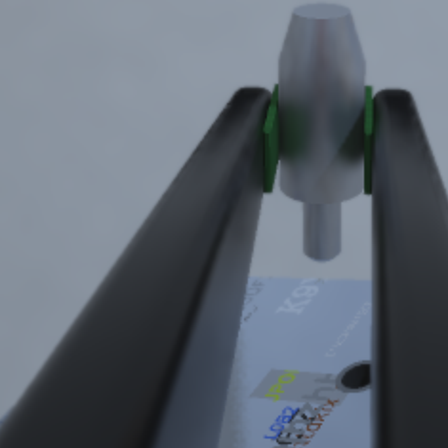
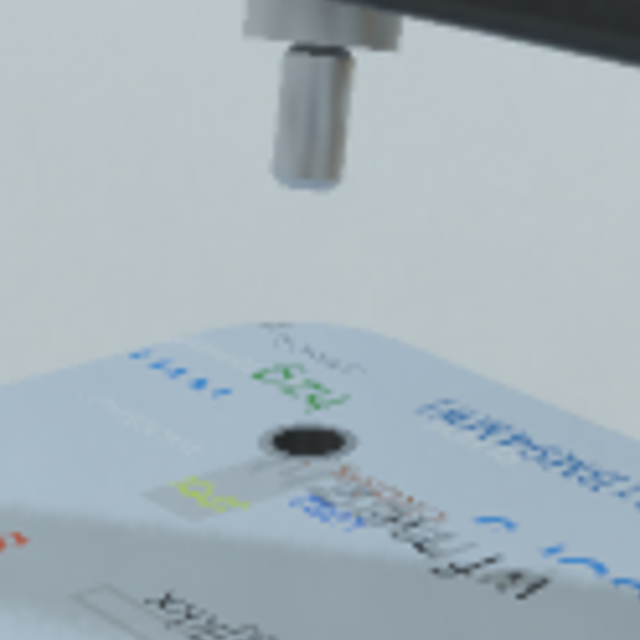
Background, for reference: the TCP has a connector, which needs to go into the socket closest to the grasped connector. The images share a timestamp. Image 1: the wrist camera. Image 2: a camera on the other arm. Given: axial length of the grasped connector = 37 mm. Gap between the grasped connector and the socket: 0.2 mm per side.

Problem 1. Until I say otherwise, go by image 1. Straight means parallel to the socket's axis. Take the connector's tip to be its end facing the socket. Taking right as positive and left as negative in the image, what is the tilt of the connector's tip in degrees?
-15.8°

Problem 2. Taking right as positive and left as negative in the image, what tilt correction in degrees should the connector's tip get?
15.8°
